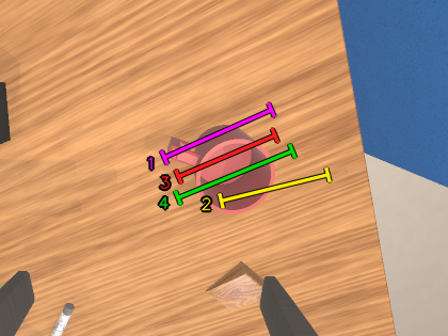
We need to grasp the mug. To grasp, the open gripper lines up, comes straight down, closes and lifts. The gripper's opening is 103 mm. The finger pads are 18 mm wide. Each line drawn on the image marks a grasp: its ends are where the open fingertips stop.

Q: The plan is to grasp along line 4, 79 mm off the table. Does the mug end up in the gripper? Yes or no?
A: No
